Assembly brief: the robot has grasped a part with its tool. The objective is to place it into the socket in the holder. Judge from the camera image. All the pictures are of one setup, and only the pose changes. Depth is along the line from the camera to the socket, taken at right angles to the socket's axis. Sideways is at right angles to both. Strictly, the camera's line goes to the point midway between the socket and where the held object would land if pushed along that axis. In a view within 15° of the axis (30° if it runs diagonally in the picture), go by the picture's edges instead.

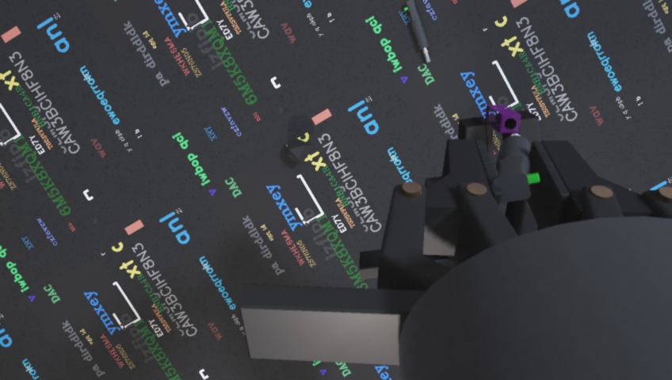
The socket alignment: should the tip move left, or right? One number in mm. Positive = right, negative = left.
1.4

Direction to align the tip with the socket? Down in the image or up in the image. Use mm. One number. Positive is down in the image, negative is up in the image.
-3.0

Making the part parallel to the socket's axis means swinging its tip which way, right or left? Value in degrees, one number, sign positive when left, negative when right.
17

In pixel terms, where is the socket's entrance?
(510, 124)

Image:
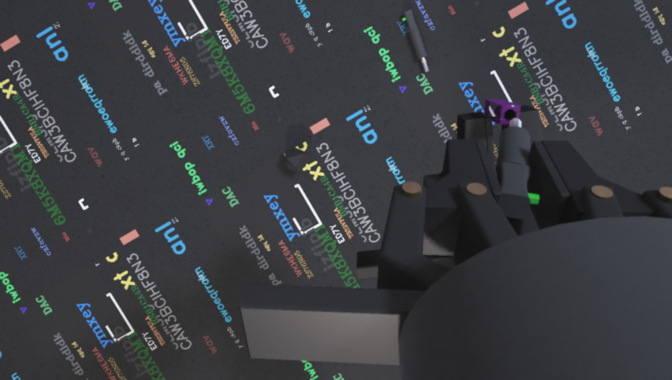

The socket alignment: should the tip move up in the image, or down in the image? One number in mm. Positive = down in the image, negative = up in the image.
-1.8

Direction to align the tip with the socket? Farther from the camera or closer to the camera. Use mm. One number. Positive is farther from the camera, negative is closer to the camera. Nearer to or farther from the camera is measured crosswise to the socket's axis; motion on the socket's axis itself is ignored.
0.3

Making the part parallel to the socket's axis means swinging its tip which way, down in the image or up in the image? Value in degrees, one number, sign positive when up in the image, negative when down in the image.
-19

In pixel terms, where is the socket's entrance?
(510, 115)

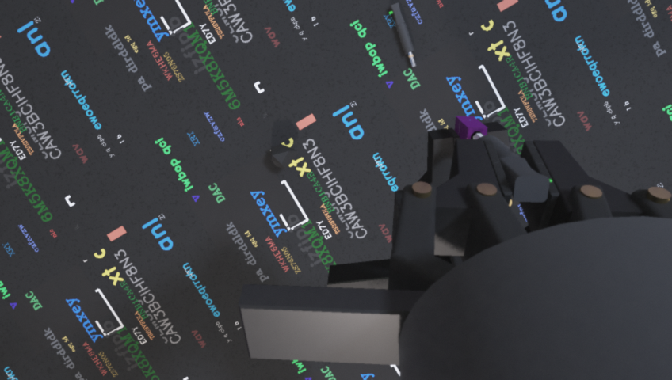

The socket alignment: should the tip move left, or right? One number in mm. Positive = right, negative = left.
0.0

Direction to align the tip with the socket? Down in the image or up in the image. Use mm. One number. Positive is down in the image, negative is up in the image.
0.0

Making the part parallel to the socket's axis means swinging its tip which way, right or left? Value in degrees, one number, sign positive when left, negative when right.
0

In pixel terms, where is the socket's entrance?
(476, 137)

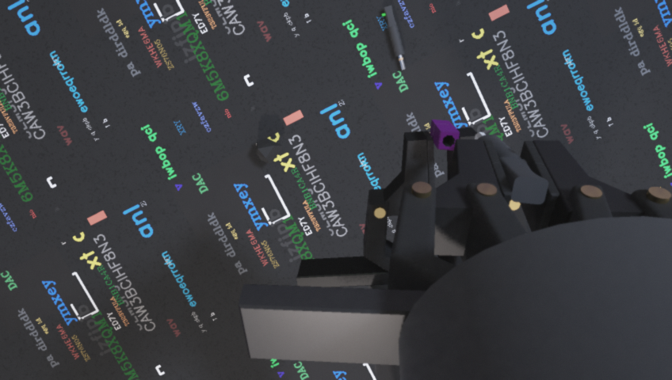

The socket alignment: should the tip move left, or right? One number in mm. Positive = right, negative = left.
-9.9

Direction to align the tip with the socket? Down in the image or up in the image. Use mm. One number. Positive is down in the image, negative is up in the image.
2.5

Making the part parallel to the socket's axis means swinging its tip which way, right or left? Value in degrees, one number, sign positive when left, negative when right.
1

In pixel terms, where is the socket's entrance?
(448, 140)

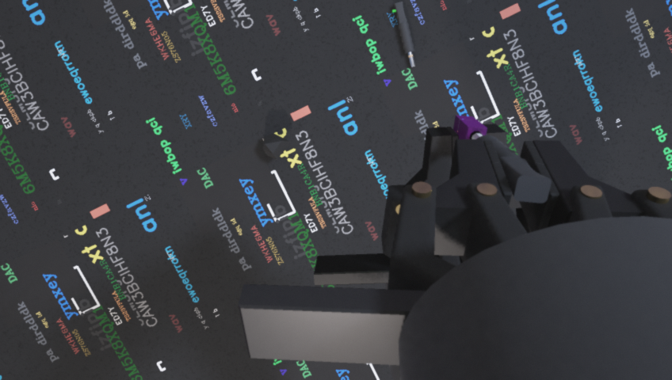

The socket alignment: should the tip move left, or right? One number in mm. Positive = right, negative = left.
0.0

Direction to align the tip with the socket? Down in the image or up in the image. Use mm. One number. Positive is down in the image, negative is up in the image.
-0.1

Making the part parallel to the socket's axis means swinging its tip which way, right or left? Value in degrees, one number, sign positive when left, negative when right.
0

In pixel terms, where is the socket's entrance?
(475, 136)

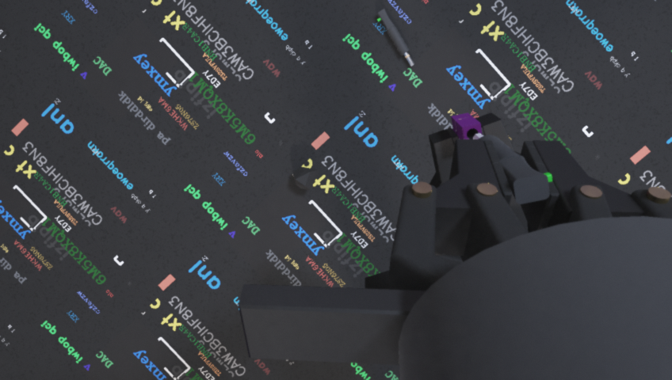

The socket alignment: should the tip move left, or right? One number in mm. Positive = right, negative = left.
0.5

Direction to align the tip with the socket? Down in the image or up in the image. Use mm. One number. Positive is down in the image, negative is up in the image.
0.8

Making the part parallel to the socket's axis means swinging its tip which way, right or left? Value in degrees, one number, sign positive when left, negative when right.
0

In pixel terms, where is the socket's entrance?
(472, 134)

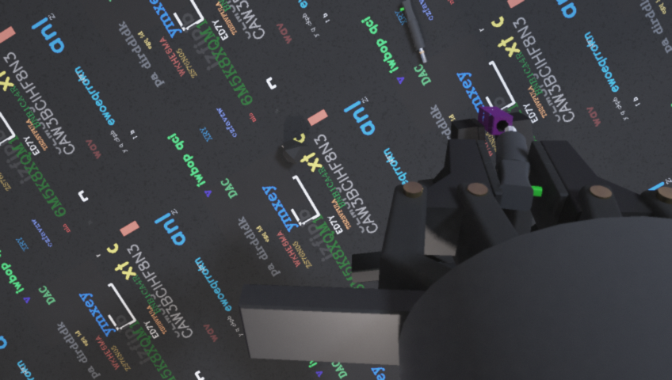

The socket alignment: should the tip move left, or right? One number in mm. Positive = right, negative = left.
-0.2

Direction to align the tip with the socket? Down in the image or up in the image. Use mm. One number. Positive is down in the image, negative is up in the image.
0.0

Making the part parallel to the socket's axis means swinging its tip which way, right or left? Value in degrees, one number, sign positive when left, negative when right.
14

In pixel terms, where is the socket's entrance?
(502, 125)

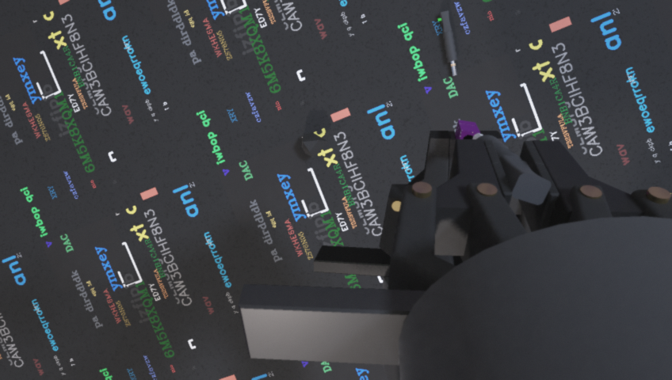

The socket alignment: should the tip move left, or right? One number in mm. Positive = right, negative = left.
-2.4

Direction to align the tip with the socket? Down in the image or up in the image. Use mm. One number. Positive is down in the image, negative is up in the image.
2.4

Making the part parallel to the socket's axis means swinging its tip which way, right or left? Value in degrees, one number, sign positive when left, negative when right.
-8

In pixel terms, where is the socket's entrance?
(468, 140)
